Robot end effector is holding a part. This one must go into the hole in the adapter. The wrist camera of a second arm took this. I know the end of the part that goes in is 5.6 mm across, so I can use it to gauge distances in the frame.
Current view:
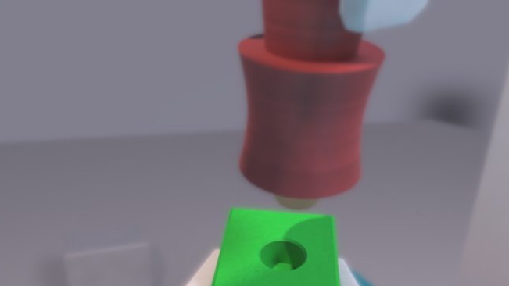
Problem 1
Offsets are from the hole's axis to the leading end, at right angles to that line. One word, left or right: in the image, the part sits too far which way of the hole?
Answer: right
